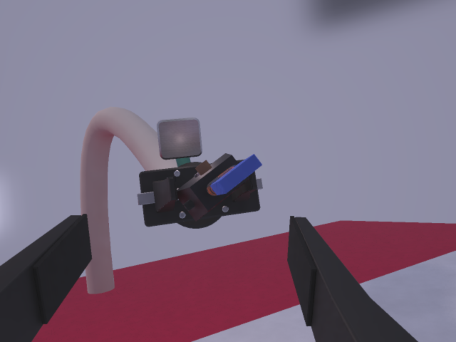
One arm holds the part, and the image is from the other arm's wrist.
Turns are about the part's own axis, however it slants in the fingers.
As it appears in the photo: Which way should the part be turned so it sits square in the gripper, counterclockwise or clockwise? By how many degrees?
clockwise, 30°
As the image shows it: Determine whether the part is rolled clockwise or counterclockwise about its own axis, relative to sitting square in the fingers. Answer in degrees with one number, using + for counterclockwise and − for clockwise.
30
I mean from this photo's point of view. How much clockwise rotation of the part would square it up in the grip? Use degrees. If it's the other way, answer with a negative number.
30
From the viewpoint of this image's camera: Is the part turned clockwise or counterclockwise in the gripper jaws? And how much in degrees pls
counterclockwise, 30°
